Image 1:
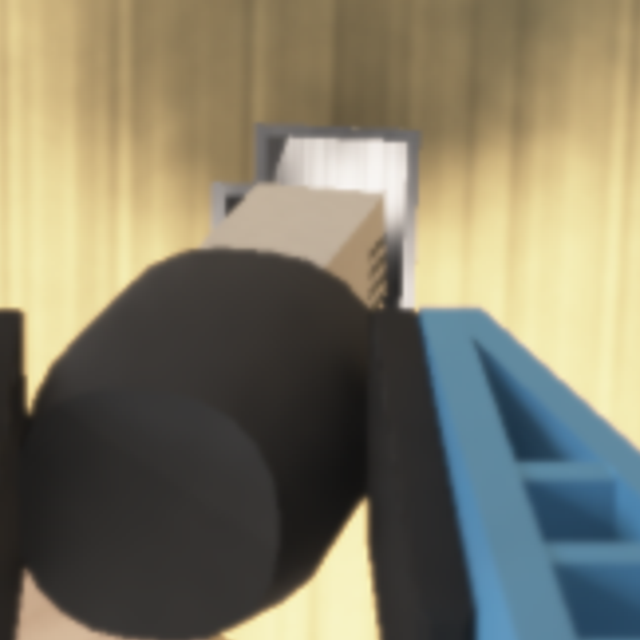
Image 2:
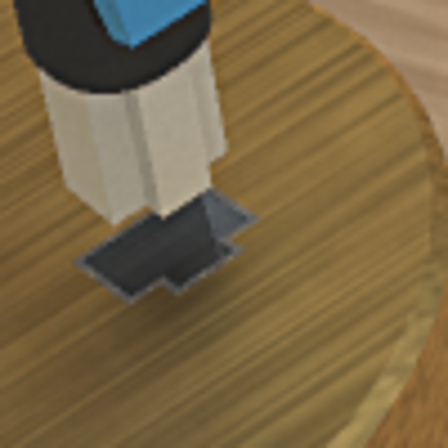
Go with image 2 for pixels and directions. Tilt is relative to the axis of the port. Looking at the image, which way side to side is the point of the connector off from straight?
Left
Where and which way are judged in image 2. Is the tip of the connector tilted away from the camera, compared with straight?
Yes
